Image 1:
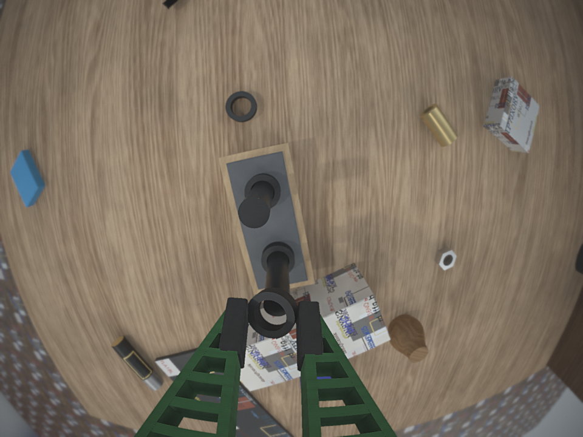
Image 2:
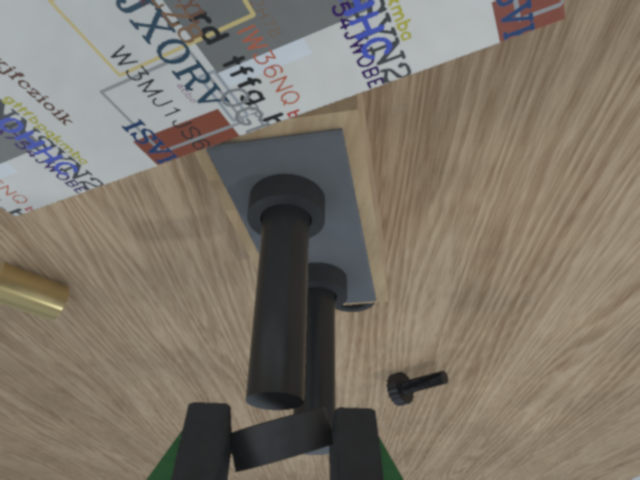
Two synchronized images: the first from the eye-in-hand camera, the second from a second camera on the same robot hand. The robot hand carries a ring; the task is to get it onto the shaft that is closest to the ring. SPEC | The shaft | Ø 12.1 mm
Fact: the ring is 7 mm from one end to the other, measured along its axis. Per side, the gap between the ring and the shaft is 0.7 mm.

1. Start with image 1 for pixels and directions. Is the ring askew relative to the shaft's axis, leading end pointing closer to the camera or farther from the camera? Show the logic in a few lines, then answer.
Leading end at (275, 310)
10 mm back along its center line: (267, 318)
If it were straight, that would be at (274, 324)
The difference has a component of 4.7 px closer to the camera
At about 2.01 px/mm, that's 4.7 / 2.01 = 2.3 mm
Its rear end leans asin(2.3 / 10) = 13° that way, so its leading end points farther from the camera
Final answer: farther
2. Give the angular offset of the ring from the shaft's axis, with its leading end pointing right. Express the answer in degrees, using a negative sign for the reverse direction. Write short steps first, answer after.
Leading end at (275, 310)
10 mm back along its center line: (267, 318)
If it were straight, that would be at (274, 324)
The difference has a component of 7.3 px left
At about 2.59 px/mm, that's 7.3 / 2.59 = 2.8 mm
Its rear end leans asin(2.8 / 10) = 16° that way, so its leading end points right
Final answer: 16
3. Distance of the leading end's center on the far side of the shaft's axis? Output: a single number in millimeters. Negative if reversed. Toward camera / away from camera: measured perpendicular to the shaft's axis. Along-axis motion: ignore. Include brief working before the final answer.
Image 1: leading end at (275, 310), shaft at (277, 305)
Image 2: leading end at (277, 420), shaft at (274, 401)
Let g be the gap along the axis, d the offset away from image 1's camera, and s the offset to the right in image 1
s ≈ -0.8 mm
In image 1 it looks 2.0 mm out along the axis: 0.56 g + 0.83 d = 2.0
In image 2 it looks 3.6 mm out along the axis: 0.95 g - 0.3 d + 0.01 s = 3.6
Solving: g = 3.8 mm, d = -0.1 mm
Final answer: -0.1
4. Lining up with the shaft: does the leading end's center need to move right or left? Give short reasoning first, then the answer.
Leading end at (275, 310), shaft at (277, 305)
Gap along the axis ≈ 3.7 mm
Pushed straight on, it lands at (275, 305)
Its miss has a component of 1.8 px left
Scale that way ≈ 2.31 px/mm
Offset = 1.8 / 2.31 = 0.8 mm
Final answer: right
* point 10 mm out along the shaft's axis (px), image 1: (276, 319)
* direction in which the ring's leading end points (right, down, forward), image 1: [0.24, -0.01, 0.97]
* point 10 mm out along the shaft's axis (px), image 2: (271, 452)
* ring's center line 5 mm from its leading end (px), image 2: (283, 445)
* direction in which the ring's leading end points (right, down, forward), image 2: [-0.26, -0.91, 0.33]
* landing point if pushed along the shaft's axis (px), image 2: (278, 401)
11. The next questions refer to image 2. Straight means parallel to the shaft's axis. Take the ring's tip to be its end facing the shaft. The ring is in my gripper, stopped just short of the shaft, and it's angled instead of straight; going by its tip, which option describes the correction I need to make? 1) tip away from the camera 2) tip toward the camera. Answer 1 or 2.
1
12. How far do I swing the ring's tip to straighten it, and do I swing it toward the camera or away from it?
14°, away from the camera
